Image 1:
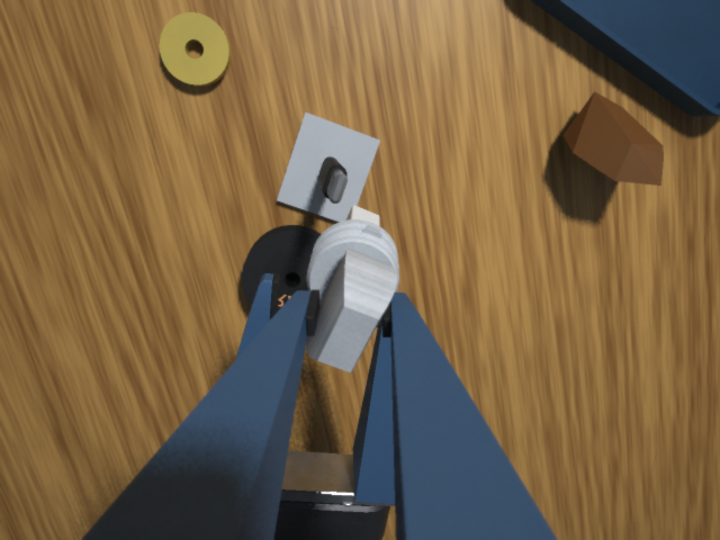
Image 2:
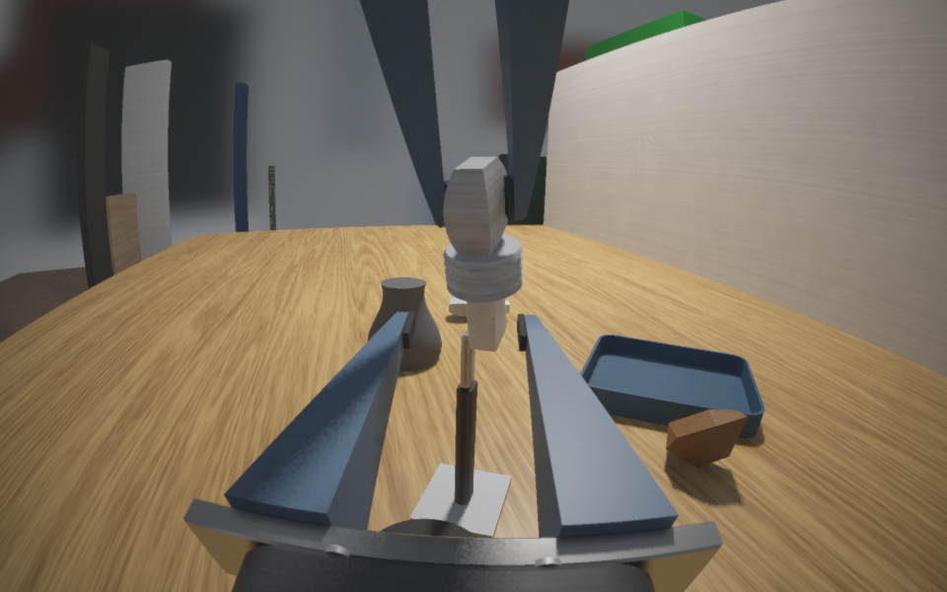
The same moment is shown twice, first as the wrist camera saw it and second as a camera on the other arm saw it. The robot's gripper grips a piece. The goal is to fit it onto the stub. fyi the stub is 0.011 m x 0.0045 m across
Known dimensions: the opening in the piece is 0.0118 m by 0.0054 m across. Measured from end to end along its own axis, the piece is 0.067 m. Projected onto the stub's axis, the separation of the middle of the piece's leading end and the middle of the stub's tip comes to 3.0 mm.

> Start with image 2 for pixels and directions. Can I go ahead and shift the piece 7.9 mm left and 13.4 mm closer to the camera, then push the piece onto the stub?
Not yet. That move goes the wrong way. Tilt the piece's rear end 6° right and 14° farther from the camera, pivoting on its leading end. Twist it 3° counterclockwise, as seen from its rear end. Shift the piece 7.9 mm left and 13.4 mm farther from the camera. Then push it straight on.

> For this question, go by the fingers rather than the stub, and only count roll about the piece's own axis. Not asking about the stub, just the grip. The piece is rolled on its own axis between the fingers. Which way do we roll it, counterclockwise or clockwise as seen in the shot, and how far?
Counterclockwise, 23°
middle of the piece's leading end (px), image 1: [357, 230]
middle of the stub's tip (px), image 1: [338, 189]
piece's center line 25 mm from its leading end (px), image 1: [354, 262]
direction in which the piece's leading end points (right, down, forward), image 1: [0.03, -0.47, 0.88]
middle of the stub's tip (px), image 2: [468, 332]
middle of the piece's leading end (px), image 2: [488, 338]
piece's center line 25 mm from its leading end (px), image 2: [484, 280]
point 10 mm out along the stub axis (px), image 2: [469, 309]
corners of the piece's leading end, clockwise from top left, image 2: [481, 324], [507, 327], [496, 352], [469, 349]
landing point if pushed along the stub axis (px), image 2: [488, 345]
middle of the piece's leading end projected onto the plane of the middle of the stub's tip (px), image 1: [356, 228]

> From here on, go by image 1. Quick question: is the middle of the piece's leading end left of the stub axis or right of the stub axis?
right

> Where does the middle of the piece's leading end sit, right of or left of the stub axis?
right

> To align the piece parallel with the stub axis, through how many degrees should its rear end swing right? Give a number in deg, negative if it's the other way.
7
